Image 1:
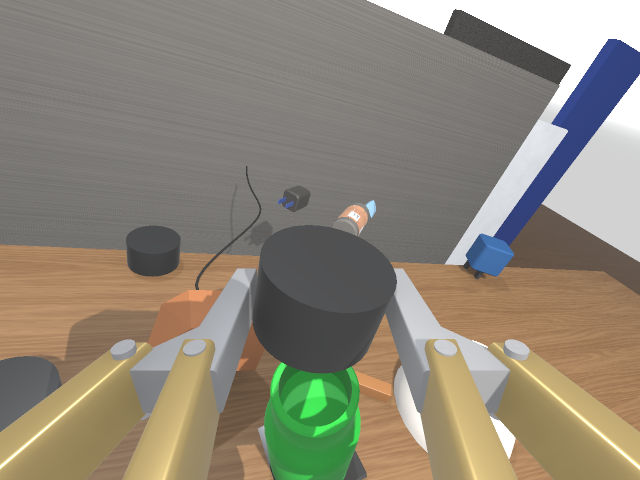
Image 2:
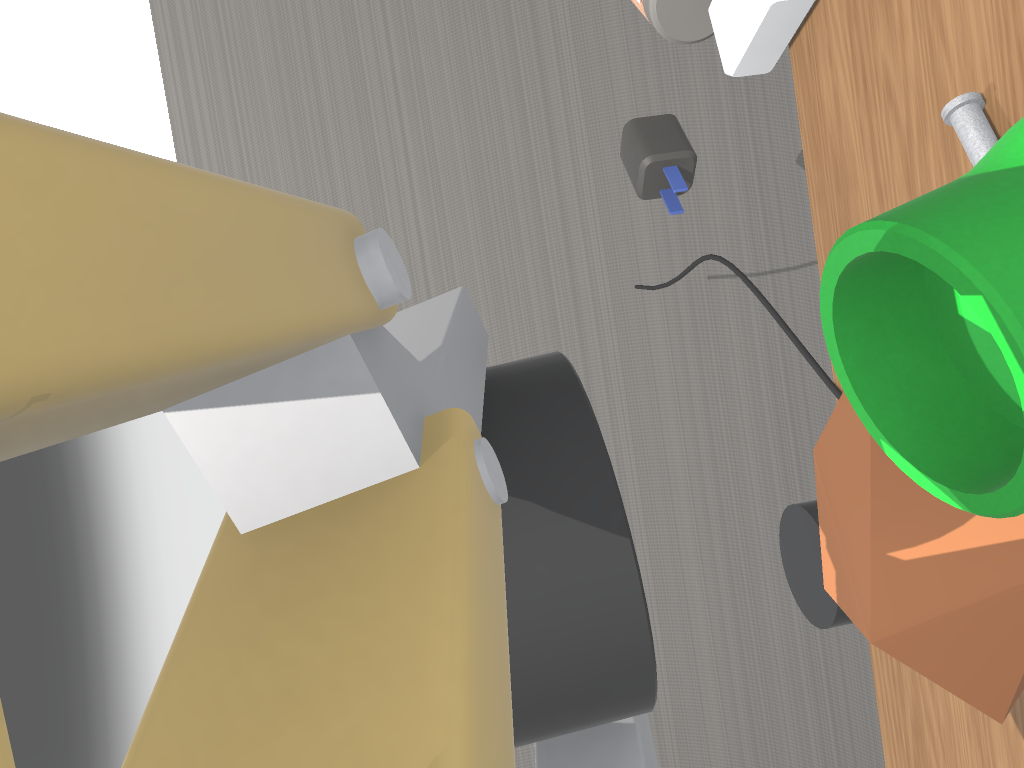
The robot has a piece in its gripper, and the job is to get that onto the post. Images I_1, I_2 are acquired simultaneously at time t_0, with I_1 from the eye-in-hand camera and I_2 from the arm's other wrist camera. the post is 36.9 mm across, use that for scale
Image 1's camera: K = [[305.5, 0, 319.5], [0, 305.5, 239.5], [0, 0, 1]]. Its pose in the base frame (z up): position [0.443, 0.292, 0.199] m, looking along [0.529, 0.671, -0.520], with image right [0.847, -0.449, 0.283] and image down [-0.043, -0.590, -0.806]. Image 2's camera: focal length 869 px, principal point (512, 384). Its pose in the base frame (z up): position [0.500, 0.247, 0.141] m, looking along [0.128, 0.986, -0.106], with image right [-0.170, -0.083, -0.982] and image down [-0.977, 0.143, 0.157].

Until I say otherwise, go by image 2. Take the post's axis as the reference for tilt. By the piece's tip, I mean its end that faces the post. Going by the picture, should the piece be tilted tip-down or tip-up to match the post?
tip-up
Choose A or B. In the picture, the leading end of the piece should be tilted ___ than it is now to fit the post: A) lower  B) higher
B
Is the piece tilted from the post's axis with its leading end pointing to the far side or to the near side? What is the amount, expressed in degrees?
1 deg to the near side
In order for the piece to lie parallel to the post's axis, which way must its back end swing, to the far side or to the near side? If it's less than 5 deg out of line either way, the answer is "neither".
neither
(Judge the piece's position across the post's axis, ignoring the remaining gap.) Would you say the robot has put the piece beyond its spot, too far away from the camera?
Yes
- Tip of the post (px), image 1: (315, 386)
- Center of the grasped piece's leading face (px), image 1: (313, 319)
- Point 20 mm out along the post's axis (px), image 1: (317, 361)
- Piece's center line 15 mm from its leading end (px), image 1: (322, 285)
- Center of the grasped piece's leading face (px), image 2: (599, 525)
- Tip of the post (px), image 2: (916, 374)
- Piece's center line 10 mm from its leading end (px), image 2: (514, 546)
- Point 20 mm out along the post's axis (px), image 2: (766, 447)
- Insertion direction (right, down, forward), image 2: [0.90, -0.41, 0.14]
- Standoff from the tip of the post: 40 mm
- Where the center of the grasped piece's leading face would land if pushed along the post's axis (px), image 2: (895, 381)
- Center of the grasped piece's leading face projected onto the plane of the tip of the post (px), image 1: (310, 375)
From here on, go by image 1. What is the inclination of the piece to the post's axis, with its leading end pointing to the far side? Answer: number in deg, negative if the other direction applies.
-8
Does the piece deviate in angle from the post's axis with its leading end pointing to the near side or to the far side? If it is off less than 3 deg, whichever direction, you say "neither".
Near side
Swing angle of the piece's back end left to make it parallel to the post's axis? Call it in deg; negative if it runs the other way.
9
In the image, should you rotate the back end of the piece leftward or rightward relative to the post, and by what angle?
Leftward, 9°
